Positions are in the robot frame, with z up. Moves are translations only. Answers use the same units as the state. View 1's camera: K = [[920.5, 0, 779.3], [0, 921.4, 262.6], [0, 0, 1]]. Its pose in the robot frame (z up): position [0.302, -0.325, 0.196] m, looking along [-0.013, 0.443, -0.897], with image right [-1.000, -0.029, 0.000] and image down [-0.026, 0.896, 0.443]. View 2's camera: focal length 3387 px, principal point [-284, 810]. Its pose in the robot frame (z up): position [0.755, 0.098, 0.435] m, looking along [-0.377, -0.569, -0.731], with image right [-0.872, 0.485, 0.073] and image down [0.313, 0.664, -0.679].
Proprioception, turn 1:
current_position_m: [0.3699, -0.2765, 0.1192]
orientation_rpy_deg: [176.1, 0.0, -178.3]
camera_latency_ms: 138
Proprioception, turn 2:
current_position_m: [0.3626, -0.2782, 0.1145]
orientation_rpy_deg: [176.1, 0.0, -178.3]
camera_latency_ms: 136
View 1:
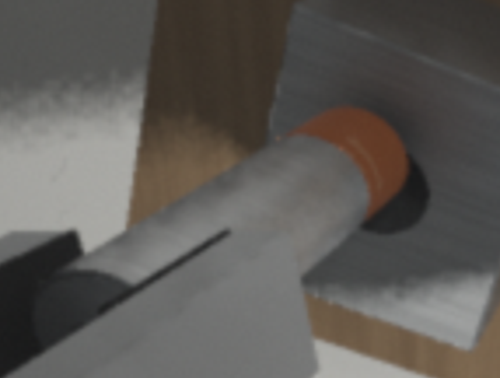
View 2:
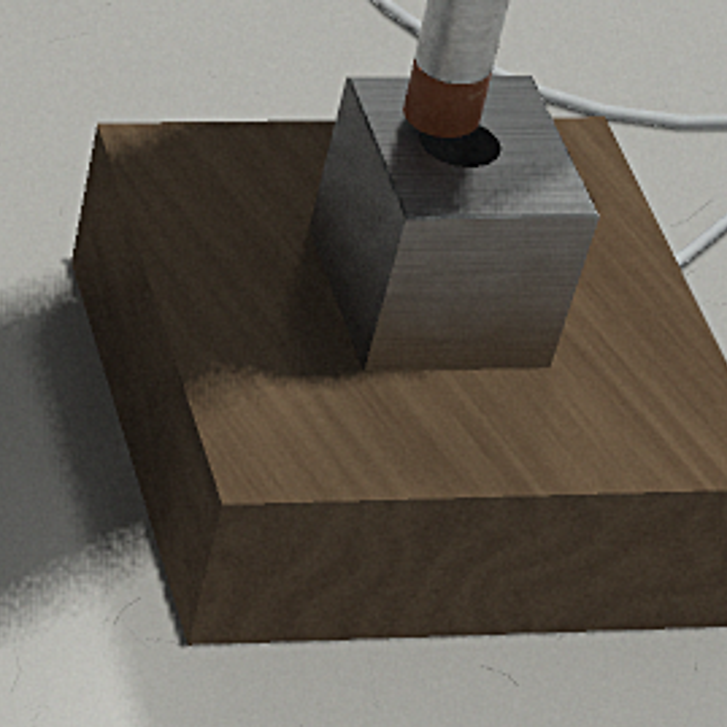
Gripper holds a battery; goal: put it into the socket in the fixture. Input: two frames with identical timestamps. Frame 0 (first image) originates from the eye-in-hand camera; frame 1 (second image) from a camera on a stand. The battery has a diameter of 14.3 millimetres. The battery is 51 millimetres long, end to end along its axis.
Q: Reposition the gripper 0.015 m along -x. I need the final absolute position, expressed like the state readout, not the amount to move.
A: [0.3476, -0.2782, 0.1145]
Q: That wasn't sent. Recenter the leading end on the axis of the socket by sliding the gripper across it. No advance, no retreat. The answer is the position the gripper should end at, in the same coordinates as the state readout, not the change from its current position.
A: [0.3619, -0.2725, 0.1145]
